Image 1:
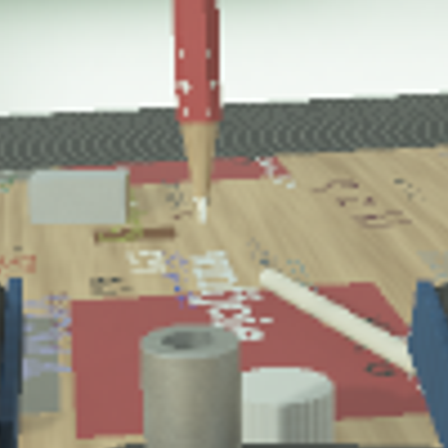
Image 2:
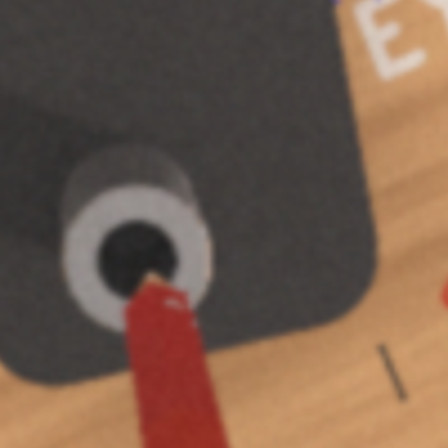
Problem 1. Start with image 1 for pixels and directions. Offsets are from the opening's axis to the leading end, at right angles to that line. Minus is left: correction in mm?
-3.1 mm
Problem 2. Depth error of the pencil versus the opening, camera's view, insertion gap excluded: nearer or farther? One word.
nearer
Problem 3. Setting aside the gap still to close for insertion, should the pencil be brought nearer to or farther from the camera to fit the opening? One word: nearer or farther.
farther
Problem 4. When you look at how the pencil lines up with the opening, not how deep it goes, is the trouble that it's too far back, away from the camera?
No
